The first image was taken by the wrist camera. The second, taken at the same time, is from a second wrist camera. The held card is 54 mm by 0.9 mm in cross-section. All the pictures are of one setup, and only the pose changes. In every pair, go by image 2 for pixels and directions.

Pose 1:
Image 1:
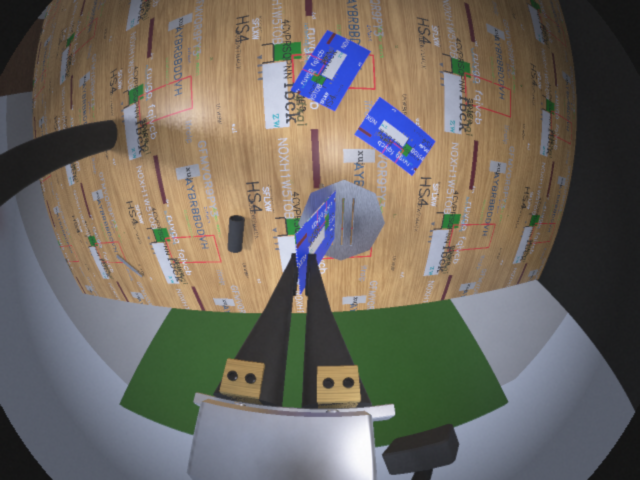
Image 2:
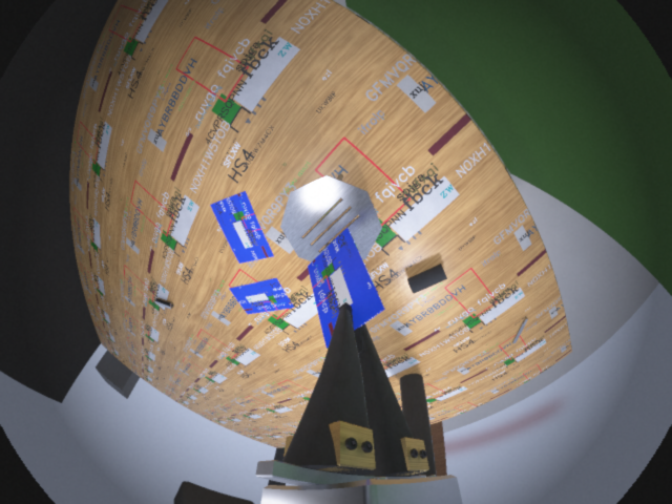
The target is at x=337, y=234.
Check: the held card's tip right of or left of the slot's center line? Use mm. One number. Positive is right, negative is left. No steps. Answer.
-7

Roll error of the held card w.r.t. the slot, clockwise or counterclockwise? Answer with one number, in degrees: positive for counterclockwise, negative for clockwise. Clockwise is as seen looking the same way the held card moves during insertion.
-0.8

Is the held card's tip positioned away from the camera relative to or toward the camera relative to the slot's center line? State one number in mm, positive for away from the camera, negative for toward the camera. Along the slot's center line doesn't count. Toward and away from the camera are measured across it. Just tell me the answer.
10

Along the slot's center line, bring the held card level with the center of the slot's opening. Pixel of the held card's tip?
x=328, y=241

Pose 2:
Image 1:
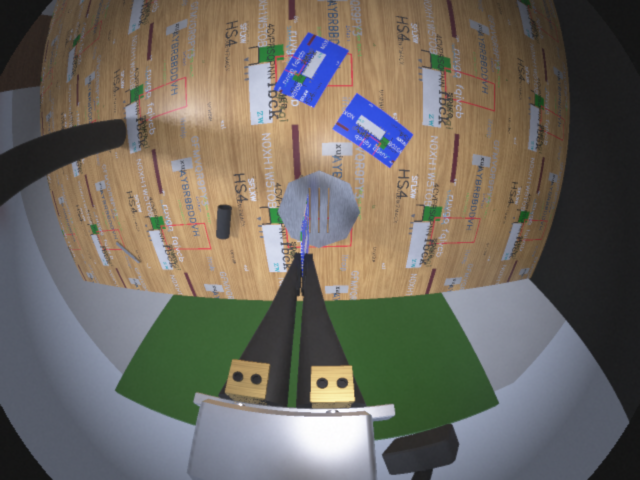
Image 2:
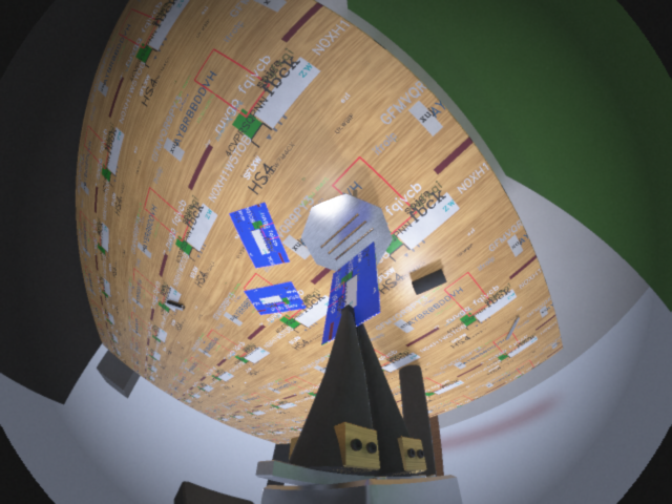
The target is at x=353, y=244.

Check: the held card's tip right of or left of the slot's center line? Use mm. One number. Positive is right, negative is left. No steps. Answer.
0

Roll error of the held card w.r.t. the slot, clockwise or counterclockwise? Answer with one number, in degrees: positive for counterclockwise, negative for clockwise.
0.0

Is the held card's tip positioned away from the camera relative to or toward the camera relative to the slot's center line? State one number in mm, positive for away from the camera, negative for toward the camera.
0

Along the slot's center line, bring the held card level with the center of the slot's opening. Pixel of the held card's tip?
x=353, y=244
